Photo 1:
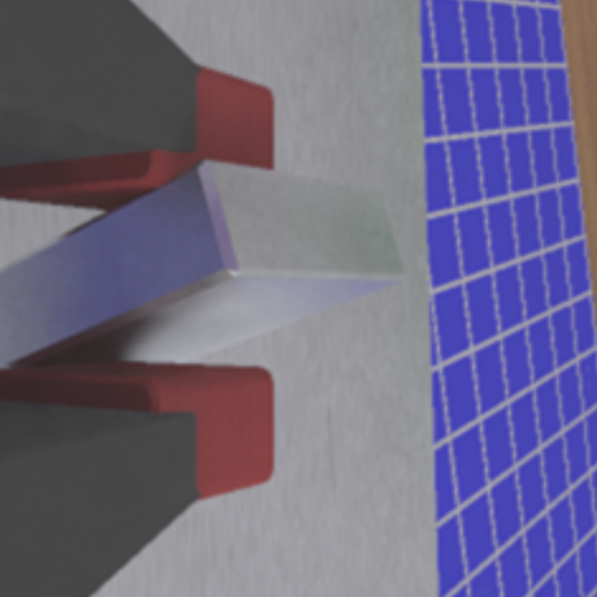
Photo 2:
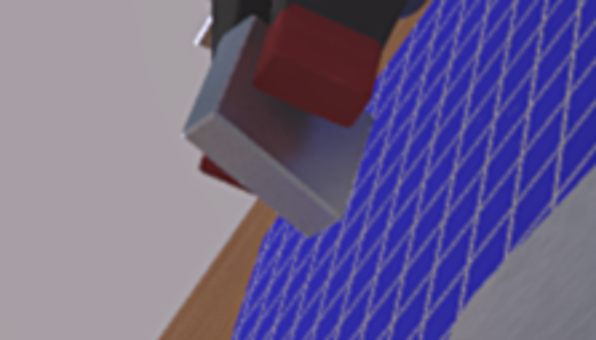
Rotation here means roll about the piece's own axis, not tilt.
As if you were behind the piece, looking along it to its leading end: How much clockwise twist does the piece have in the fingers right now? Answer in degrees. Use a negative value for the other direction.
-18
